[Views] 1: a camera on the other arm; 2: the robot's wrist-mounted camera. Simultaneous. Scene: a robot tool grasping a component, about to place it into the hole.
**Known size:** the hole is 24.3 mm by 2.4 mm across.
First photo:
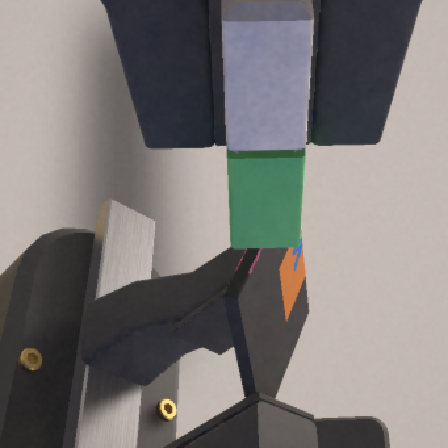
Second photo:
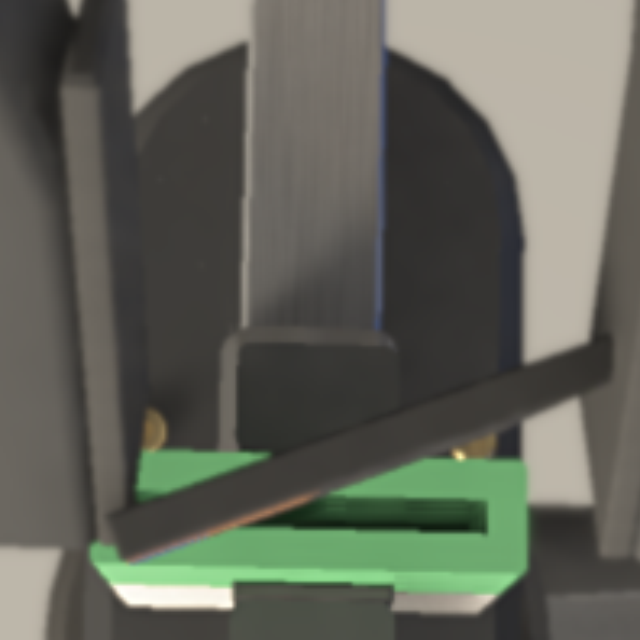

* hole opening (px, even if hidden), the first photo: (261, 157)
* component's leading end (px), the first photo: (261, 231)
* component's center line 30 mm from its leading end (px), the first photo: (280, 358)
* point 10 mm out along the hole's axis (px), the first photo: (260, 211)
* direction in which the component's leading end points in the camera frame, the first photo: [-0.11, -0.73, -0.67]
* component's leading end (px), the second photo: (313, 481)
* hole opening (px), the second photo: (310, 512)
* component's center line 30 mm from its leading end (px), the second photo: (363, 448)
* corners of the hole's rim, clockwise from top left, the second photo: (132, 489), (488, 499), (487, 534), (131, 525)
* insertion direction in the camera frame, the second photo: [-0.04, 0.07, 1.00]
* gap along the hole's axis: 14.1 mm
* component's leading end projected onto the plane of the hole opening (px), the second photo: (309, 514)
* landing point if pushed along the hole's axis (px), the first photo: (262, 157)
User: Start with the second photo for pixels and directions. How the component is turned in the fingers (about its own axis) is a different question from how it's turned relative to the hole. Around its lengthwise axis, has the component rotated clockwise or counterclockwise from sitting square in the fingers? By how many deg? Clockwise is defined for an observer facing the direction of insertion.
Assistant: counterclockwise, 21°
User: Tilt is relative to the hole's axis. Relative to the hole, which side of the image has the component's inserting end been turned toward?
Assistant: Left
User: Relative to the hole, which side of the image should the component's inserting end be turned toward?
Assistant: Right
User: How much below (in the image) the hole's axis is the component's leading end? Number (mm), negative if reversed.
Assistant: 0.1
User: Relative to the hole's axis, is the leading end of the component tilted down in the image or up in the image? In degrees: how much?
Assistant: up, 6°
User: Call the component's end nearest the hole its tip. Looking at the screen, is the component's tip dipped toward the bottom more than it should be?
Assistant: No
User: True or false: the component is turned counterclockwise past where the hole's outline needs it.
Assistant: True
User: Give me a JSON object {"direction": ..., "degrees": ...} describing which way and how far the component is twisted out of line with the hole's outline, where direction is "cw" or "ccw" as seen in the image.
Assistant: {"direction": "ccw", "degrees": 22}
